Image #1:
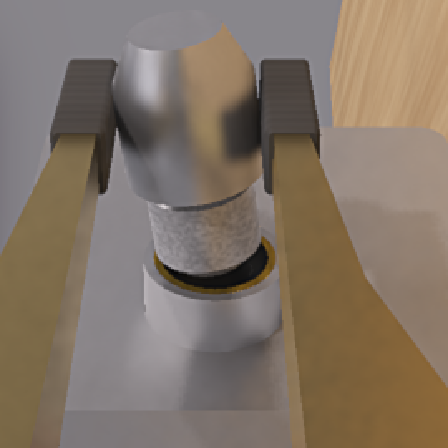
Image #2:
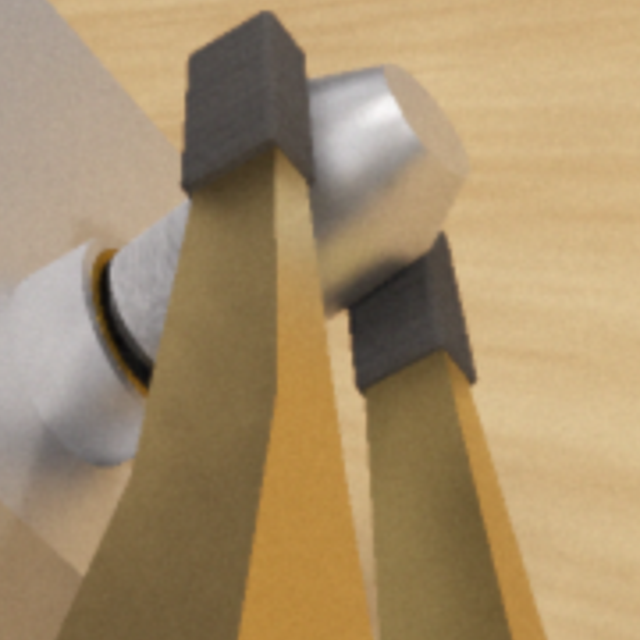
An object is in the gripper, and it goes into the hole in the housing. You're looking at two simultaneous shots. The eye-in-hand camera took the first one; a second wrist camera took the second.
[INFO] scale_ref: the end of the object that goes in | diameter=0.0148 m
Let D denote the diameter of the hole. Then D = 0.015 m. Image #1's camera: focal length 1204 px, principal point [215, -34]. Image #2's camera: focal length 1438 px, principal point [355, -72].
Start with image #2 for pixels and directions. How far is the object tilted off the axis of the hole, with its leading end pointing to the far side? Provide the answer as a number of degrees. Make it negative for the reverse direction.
4.2
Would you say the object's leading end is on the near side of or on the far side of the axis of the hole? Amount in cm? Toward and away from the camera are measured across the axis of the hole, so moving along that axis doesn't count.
0.09 cm to the near side
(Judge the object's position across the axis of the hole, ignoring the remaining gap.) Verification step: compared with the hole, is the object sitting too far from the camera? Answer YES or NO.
NO
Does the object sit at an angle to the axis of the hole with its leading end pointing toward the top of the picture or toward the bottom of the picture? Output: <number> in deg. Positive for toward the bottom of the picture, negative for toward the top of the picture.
6.3
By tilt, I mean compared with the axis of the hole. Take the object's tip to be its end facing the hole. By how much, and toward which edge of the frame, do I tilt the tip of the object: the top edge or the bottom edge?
6.3° toward the top edge
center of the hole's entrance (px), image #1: [215, 256]
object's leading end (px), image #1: [210, 254]
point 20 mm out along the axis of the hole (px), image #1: [214, 130]
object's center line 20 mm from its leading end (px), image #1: [190, 128]
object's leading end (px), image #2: [148, 325]
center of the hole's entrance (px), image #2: [145, 329]
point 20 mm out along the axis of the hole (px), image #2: [318, 231]
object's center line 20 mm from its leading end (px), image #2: [305, 209]
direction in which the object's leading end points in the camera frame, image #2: [-0.76, 0.60, 0.23]
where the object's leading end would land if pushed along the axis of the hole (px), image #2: [141, 329]
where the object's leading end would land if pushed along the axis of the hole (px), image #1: [210, 259]
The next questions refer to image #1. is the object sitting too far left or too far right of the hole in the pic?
too far left
